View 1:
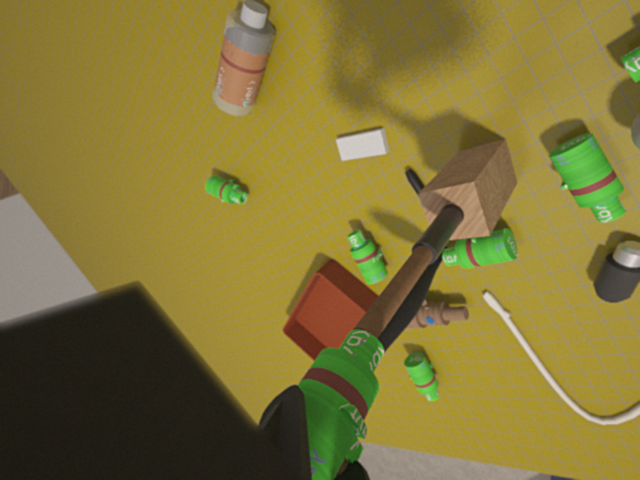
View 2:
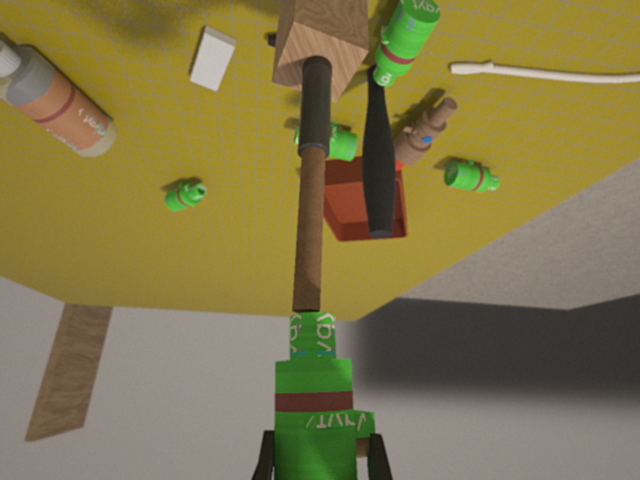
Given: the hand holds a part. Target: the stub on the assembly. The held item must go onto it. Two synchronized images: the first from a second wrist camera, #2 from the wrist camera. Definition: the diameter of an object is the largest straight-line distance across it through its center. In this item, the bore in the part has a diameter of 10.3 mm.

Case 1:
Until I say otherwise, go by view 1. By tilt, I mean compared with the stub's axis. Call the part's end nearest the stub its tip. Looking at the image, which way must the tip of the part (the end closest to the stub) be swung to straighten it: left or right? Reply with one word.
right
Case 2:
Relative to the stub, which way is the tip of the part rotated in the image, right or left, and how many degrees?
Left, 3 degrees
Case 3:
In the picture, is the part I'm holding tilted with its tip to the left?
Yes
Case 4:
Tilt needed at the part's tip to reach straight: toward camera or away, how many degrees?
Away, 2°
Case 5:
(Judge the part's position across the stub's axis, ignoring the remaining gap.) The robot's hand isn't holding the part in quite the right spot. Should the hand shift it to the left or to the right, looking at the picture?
It should shift it to the left.
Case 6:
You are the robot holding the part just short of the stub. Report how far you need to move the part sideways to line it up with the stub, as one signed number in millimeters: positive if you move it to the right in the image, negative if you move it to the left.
-2.5 mm
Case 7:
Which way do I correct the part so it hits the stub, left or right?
left
